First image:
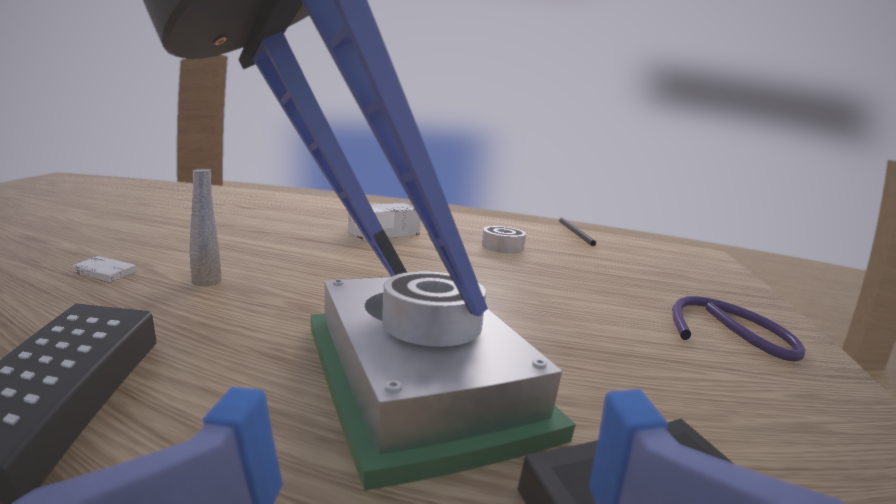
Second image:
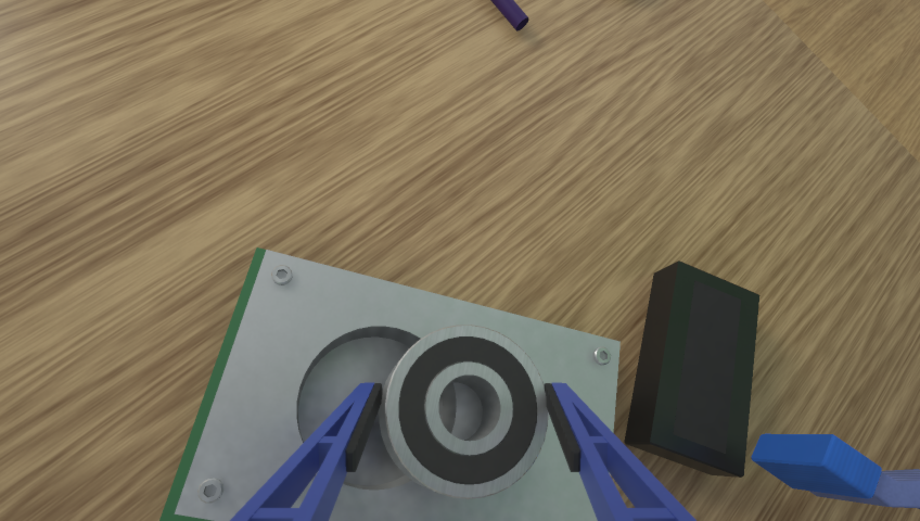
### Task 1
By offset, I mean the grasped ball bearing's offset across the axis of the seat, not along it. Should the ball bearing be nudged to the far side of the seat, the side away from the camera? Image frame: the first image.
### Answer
Yes
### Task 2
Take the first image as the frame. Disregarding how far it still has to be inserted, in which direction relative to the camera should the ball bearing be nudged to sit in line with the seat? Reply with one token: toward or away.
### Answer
away
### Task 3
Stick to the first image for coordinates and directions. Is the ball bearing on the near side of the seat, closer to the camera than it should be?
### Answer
Yes
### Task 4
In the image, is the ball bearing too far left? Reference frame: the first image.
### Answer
No
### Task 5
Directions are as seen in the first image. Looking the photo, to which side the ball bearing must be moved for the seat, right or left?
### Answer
Left
